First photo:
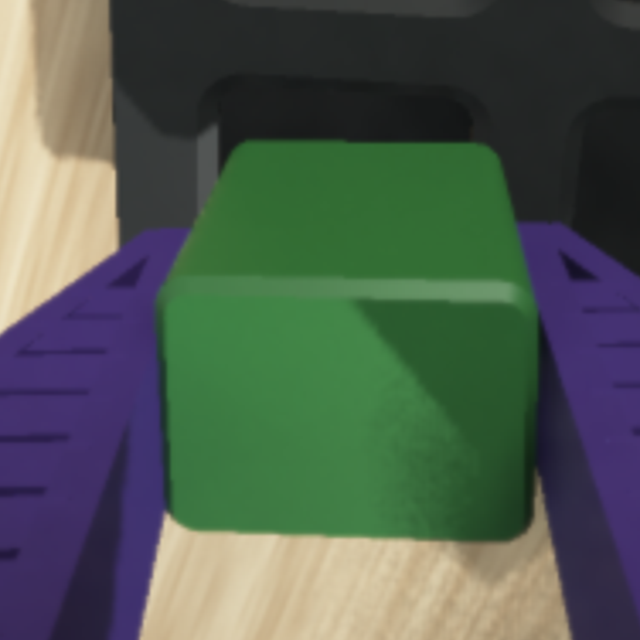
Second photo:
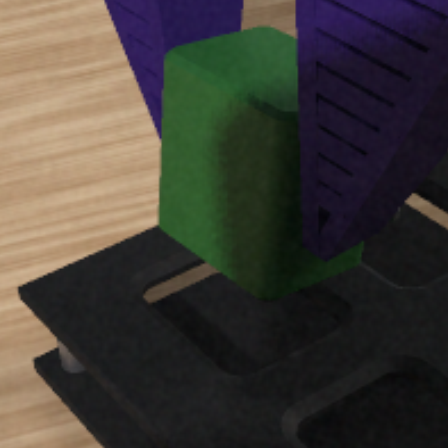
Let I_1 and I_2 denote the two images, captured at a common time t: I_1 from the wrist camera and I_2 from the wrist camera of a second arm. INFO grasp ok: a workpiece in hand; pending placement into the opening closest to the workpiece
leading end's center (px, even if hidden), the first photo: (364, 234)
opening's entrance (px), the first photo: (341, 185)
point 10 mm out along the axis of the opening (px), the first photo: (334, 240)
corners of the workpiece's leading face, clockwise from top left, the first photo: (239, 146), (491, 149), (489, 321), (243, 316)
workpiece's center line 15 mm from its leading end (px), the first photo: (355, 321)
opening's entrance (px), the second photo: (238, 299)
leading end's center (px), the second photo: (256, 246)
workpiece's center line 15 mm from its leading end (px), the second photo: (266, 150)
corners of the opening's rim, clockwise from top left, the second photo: (133, 282), (240, 233), (349, 316), (235, 375)
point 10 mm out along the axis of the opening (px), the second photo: (236, 245)
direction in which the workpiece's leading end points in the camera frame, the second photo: [-0.03, 0.77, 0.64]
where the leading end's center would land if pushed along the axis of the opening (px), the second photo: (257, 305)
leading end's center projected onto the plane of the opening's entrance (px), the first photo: (369, 175)
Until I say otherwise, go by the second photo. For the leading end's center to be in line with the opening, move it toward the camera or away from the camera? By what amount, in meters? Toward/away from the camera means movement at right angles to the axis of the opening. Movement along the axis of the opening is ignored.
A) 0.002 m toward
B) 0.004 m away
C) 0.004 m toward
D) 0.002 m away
D
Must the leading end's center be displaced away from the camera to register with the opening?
yes
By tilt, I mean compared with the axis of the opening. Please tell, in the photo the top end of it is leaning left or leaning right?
right
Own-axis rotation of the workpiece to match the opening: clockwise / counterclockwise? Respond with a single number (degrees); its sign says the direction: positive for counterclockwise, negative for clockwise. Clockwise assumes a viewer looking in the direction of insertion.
-3
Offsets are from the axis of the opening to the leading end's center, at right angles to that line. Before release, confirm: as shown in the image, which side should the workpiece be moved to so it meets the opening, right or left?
Left
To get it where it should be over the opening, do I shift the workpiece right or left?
left
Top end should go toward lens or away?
toward
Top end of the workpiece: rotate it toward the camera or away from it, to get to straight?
Toward
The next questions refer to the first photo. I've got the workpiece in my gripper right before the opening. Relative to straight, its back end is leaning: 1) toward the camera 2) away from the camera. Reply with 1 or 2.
1
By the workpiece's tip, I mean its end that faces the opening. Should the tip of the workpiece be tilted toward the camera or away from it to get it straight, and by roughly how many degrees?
Toward the camera, 8°
